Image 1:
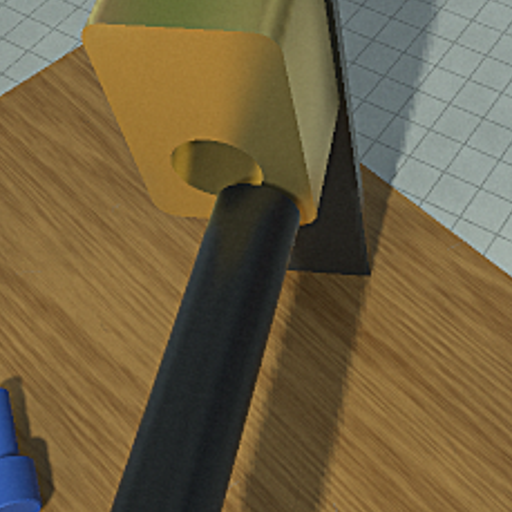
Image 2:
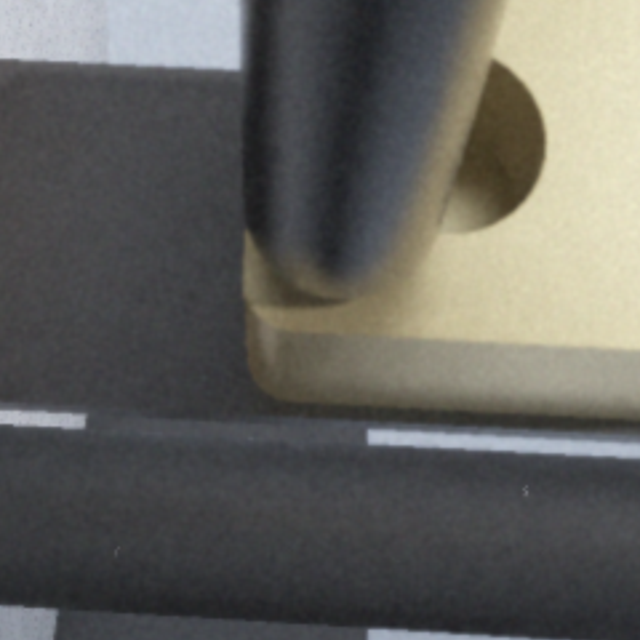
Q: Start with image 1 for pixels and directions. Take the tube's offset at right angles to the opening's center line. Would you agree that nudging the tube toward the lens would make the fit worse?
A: No
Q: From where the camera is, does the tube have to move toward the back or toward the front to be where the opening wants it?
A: front
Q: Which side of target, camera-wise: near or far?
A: Far.
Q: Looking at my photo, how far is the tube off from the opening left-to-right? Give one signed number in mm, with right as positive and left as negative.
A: +11.4 mm
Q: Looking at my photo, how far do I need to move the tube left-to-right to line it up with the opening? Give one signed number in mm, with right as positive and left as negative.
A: -11.4 mm
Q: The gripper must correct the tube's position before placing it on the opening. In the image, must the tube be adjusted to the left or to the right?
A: To the left
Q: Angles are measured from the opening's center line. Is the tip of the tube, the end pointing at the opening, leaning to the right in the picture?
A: Yes
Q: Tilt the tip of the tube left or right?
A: Left
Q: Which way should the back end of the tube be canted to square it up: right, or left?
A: It should be canted right.
